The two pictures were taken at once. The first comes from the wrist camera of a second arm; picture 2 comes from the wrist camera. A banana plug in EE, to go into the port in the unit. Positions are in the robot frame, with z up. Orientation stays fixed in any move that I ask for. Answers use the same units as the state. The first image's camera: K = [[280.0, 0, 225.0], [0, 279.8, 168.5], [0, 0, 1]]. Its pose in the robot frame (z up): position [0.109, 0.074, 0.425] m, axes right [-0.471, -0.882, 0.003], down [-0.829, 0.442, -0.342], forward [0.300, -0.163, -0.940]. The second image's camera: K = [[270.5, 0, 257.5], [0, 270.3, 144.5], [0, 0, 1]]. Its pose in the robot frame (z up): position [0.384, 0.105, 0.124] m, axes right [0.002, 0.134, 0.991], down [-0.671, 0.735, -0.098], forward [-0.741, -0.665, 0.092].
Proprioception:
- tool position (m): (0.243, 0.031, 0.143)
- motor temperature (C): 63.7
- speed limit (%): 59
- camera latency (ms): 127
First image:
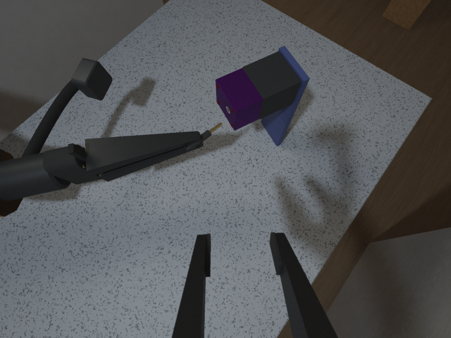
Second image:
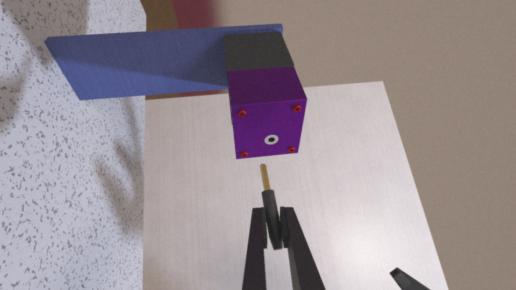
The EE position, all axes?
(0.243, 0.031, 0.143)

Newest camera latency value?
127 ms

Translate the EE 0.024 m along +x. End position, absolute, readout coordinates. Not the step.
(0.267, 0.031, 0.143)
